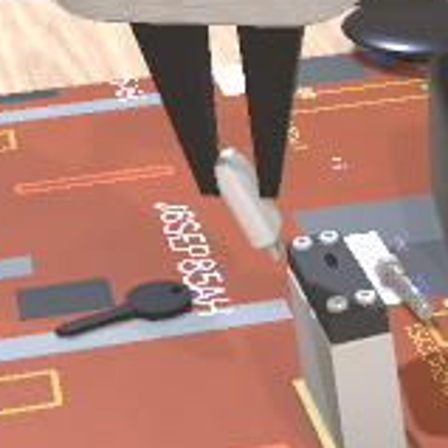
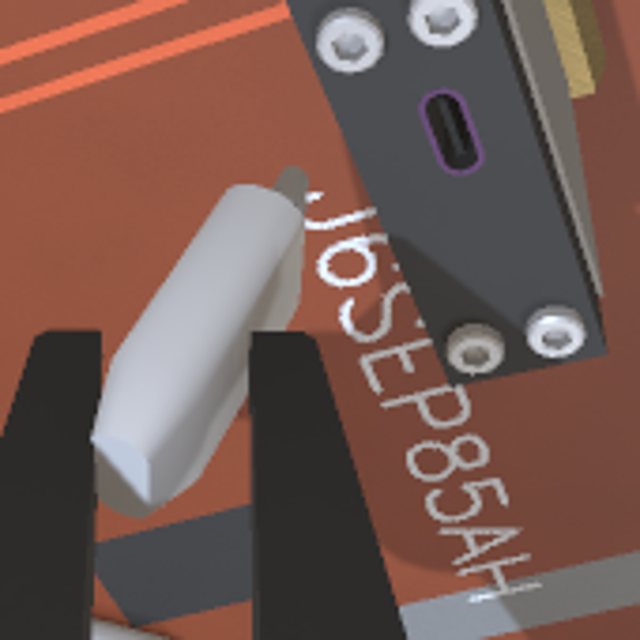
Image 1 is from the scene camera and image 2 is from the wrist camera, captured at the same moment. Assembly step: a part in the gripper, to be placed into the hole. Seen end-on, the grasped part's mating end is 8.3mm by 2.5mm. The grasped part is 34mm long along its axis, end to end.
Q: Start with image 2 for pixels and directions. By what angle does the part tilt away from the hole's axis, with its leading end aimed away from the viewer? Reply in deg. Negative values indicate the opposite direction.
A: -1.9
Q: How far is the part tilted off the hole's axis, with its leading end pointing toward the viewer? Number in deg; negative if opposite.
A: 1.9
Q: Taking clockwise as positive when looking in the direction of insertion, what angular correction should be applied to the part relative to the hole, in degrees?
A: -23.9°
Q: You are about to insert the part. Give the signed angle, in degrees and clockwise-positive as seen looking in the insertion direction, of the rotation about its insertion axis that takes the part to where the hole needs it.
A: -23.9°
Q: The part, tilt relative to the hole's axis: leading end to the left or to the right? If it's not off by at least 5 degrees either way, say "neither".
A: Right
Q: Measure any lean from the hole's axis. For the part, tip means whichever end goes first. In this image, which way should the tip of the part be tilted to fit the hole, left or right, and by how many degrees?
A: Left, 20.0 degrees
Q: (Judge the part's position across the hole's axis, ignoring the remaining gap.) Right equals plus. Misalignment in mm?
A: -14.2 mm
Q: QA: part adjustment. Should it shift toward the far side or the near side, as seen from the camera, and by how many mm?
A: Near side, 3.7 mm
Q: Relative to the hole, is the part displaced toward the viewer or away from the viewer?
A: Away from the viewer
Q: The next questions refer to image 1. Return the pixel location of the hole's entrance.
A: [331, 260]
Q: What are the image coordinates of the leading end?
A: [279, 253]
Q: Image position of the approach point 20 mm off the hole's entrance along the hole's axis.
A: [322, 199]
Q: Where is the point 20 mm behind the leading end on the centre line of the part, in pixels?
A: [247, 198]
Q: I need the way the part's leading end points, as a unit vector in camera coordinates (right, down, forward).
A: [0.47, 0.83, 0.29]
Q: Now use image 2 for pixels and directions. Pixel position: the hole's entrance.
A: [451, 132]
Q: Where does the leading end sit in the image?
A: [294, 198]
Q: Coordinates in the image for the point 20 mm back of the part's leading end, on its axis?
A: [201, 348]
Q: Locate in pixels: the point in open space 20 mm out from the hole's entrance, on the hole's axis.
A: [460, 279]
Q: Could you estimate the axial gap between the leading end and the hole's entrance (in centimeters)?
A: 0.53
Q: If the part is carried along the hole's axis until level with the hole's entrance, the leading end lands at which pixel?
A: [297, 163]
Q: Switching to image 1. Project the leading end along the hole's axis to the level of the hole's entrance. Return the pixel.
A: [282, 270]
